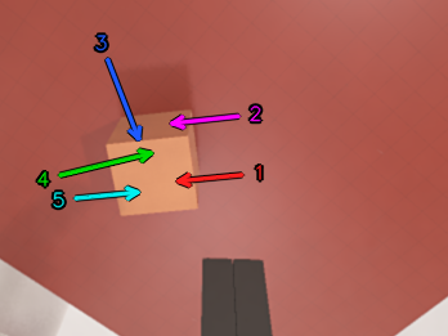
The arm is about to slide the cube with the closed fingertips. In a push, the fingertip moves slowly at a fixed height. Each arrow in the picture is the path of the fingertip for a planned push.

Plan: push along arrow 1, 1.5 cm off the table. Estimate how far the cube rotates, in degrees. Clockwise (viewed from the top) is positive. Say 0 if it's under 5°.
33
